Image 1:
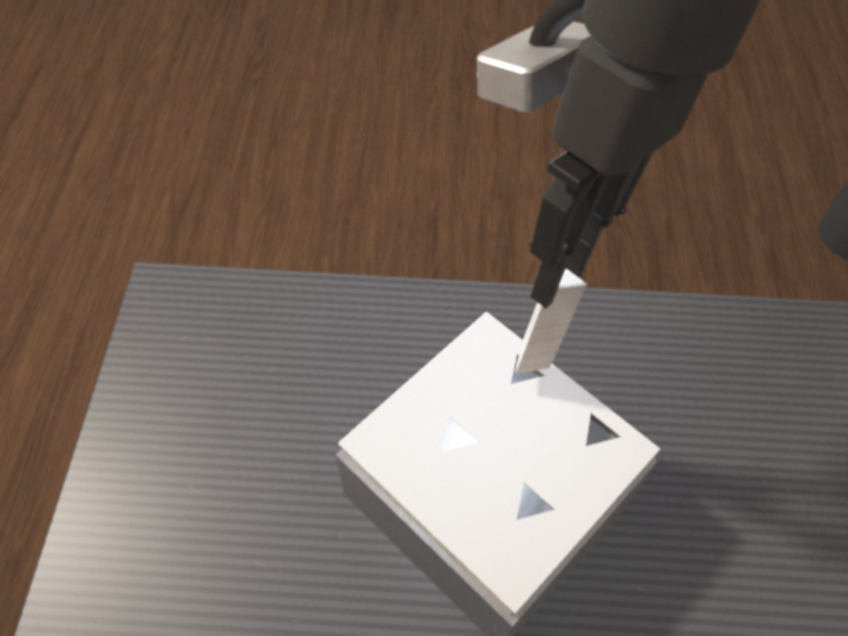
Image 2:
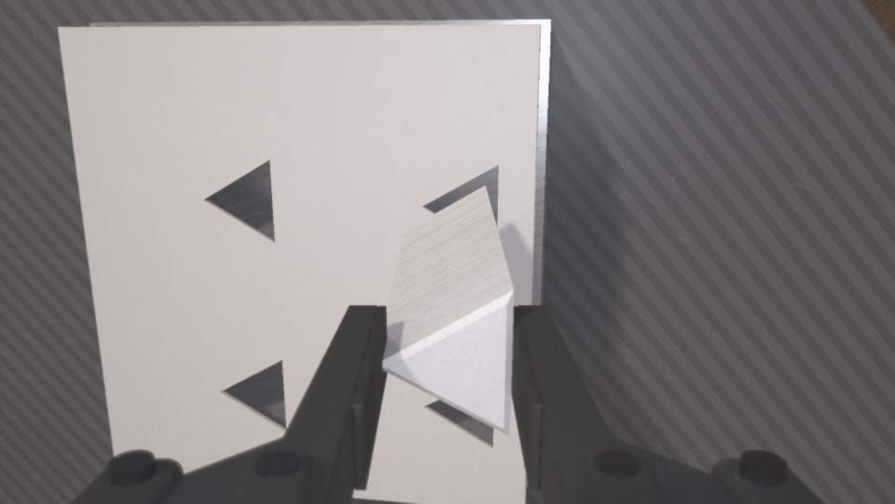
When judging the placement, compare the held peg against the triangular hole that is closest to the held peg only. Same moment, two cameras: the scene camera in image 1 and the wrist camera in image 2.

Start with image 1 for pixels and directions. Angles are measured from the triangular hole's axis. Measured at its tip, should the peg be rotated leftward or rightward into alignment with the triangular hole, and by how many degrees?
Rightward, 5.1°
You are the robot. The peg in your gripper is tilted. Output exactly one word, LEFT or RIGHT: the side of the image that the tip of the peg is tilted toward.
LEFT
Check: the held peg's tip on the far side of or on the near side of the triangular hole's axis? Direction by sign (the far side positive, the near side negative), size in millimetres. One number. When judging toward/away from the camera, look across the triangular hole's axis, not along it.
-3.2
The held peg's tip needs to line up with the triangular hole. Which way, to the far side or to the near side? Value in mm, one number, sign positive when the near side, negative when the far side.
-3.2
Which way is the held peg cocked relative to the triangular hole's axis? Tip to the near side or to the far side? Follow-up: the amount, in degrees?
7.1° to the near side
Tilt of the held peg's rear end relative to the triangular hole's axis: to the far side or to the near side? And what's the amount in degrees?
7.1° to the far side
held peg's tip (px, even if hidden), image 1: [528, 363]
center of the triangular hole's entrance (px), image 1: [524, 371]
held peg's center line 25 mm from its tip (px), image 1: [536, 342]
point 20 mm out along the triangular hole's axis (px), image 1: [527, 357]
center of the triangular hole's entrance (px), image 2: [472, 208]
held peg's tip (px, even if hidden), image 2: [458, 229]
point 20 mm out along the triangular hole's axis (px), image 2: [464, 221]
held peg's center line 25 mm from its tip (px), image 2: [459, 253]
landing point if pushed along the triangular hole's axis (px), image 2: [465, 217]
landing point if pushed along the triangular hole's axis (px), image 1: [525, 375]
